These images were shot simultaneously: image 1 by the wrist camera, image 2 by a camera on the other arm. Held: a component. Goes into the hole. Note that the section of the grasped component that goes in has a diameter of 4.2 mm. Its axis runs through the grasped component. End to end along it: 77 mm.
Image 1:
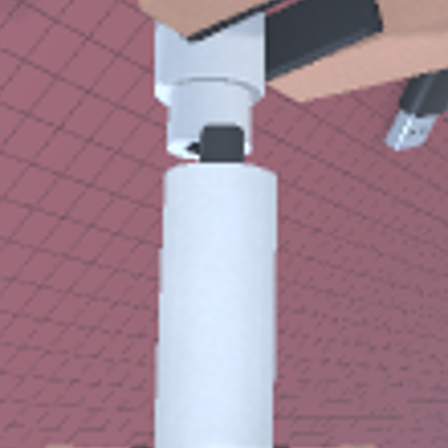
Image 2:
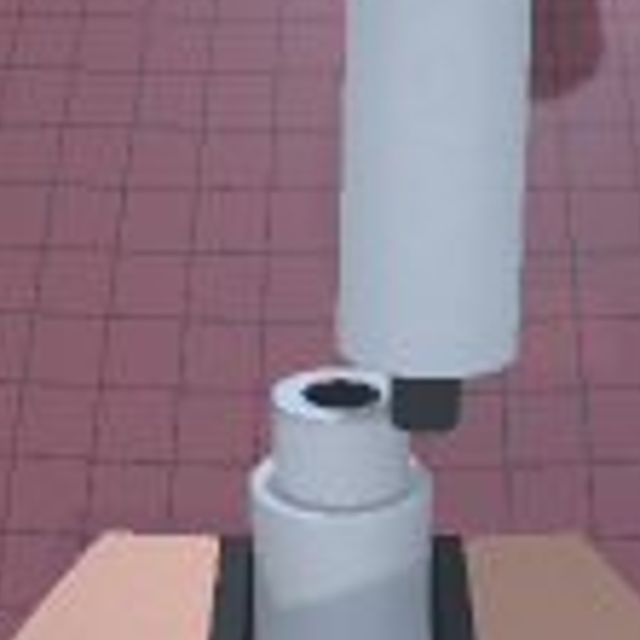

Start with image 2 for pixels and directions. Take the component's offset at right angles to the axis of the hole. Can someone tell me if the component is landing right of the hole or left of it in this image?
It's landing right of it.
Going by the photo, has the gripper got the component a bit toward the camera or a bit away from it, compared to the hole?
A bit toward the camera, 4.7 mm.
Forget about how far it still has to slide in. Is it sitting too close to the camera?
Yes
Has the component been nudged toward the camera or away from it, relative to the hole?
Toward it
